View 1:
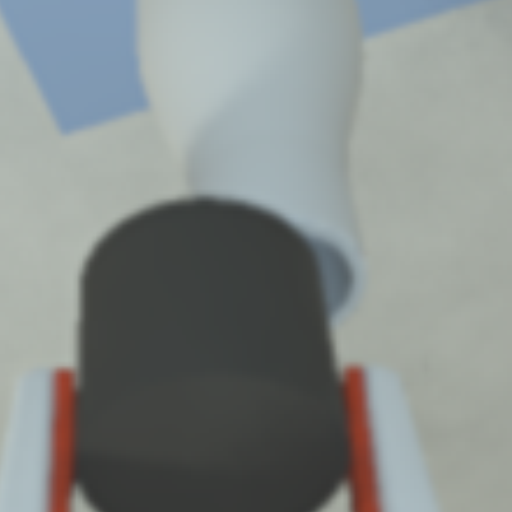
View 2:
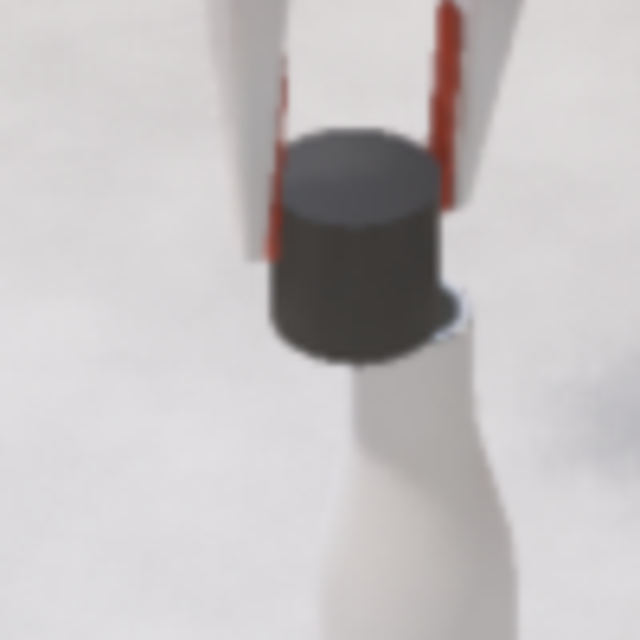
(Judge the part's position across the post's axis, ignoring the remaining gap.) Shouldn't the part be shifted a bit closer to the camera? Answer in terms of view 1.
No

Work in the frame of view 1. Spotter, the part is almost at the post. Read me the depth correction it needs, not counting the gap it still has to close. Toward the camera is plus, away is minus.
-1.3 mm

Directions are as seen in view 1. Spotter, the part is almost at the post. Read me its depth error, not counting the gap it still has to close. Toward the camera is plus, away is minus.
+1.3 mm

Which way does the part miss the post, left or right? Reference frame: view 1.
left

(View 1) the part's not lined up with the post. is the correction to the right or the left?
to the right
